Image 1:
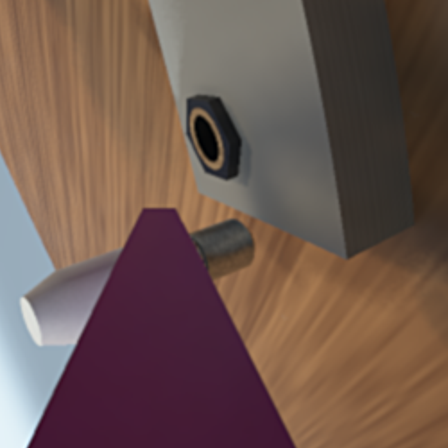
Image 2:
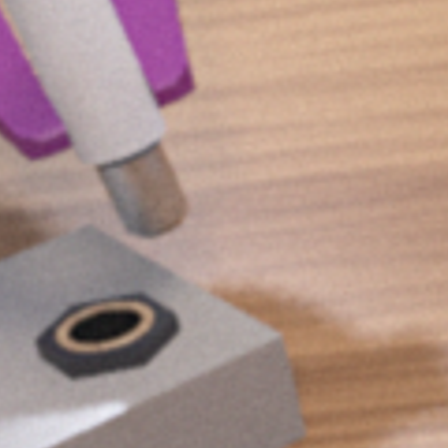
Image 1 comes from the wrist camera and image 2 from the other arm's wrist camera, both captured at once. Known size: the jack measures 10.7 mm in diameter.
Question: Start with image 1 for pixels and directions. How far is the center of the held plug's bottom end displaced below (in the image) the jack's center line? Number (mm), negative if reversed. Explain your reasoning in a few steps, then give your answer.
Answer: Tip at (244, 240), jack at (206, 138)
Gap along the axis ≈ 3.7 mm
Pushed straight in, it lands at (259, 234)
Its miss has a component of 108.3 px down in the image
Scale that way ≈ 4.85 px/mm
Offset = 108.3 / 4.85 = 22.3 mm
Final answer: +22.3
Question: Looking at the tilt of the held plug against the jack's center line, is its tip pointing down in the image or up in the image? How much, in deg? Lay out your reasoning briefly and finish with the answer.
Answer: Tip at (244, 240)
30 mm back along its center line: (111, 291)
If it were straight, that would be at (107, 300)
The difference has a component of 9.9 px up in the image
At about 5.49 px/mm, that's 9.9 / 5.49 = 1.8 mm
Its back end leans asin(1.8 / 30) = 3° that way, so its tip points down in the image
Final answer: 3° down
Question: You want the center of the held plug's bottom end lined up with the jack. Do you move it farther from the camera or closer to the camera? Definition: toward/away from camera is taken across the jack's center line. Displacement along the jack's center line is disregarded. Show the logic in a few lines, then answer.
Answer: Image 1: tip at (244, 240), jack at (206, 138)
Image 2: tip at (161, 226), jack at (105, 326)
Let g be the gap along the axis, d the offset away from image 1's camera, and s the offset downward in image 1
s ≈ 22.3 mm
In image 1 it looks -0.2 mm out along the axis: 0.91 g + 0.4 d - 0.04 s = -0.2
In image 2 it looks 12.2 mm out along the axis: 0.9 g - 0.33 d + 0.3 s = 12.2
Solving: g = 3.7 mm, d = -6.7 mm
Final answer: Farther
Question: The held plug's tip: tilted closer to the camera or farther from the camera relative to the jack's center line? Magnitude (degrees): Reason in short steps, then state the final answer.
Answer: If it were straight, the held plug would be seen about 66° from end-on
It's seen about 56° from end-on
Its back end leans 66 - 56 = 10° closer to the camera, so its tip points farther from the camera
Final answer: 10° farther
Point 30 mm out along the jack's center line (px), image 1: (74, 187)
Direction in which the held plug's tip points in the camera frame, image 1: [0.84, -0.30, 0.44]
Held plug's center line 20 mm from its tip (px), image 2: (105, 105)
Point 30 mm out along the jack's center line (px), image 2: (48, 130)
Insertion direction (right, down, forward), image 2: [0.11, 0.83, 0.55]
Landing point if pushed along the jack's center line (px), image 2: (167, 248)
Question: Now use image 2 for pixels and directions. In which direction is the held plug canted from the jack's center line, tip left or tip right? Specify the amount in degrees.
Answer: 9° right
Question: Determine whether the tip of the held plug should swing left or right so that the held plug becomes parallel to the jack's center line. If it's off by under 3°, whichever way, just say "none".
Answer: Left
